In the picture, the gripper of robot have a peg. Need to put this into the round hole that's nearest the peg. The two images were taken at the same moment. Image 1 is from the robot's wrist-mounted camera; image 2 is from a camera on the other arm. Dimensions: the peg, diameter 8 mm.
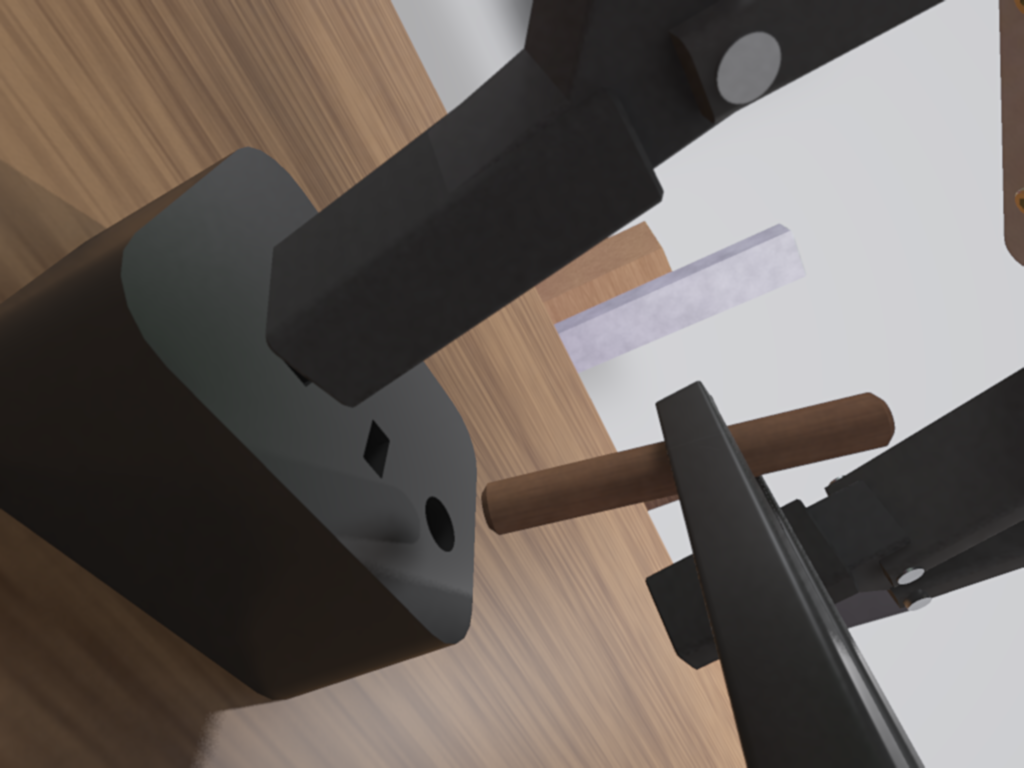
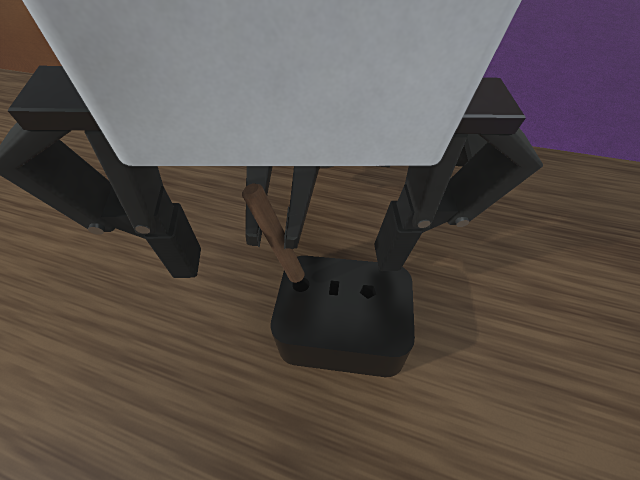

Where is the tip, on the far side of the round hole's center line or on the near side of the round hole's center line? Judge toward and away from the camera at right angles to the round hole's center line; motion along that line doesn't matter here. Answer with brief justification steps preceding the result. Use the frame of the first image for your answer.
The first image: tip at (486, 510), round hole at (440, 523)
The second image: tip at (297, 276), round hole at (300, 284)
Let g be the gap along the axis, d the offset away from the first image's camera, and s the offset downward in the first image
s ≈ 0.6 mm
In the first image it looks 7.1 mm out along the axis: 0.91 g + 0.42 d = 7.1
In the second image it looks -1.2 mm across the axis (right is positive): -0.86 d - 0.5 s = -1.2
Solving: g = 7.3 mm, d = 1.0 mm
=> Far side

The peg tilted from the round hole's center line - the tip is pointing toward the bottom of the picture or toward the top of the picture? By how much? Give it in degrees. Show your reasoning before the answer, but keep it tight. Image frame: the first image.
Tip at (486, 510)
50 mm back along its center line: (826, 430)
If it were straight, that would be at (822, 382)
The difference has a component of 49.2 px toward the bottom of the picture
At about 7.52 px/mm, that's 49.2 / 7.52 = 6.5 mm
Its tail end leans asin(6.5 / 50) = 7° that way, so its tip points toward the top of the picture
=> 7° up

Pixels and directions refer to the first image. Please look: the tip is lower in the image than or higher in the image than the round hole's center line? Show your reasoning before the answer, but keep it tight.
Tip at (486, 510), round hole at (440, 523)
Gap along the axis ≈ 7.4 mm
Pushed straight in, it lands at (444, 526)
Its miss has a component of 4.3 px toward the bottom of the picture
Scale that way ≈ 6.65 px/mm
Offset = 4.3 / 6.65 = 0.6 mm
=> Lower

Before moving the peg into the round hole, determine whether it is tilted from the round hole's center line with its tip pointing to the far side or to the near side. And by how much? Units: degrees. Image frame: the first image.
8° to the near side

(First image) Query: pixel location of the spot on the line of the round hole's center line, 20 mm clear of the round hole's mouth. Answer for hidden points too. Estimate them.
(559, 477)

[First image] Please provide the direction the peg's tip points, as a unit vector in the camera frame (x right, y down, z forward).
[-0.96, 0.25, 0.12]

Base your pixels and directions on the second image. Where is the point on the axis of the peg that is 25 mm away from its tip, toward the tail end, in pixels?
(280, 245)

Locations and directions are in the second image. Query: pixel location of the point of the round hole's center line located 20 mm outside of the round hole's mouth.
(297, 261)

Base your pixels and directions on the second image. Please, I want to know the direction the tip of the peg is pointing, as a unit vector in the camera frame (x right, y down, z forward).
[0.23, 0.62, 0.75]

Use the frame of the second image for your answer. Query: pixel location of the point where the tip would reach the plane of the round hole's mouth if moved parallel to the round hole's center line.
(298, 284)

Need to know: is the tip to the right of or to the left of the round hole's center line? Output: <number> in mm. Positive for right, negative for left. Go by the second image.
-1.2

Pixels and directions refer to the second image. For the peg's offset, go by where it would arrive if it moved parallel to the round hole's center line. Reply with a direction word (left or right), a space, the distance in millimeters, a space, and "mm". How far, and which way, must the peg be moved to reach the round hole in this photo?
right 1.2 mm
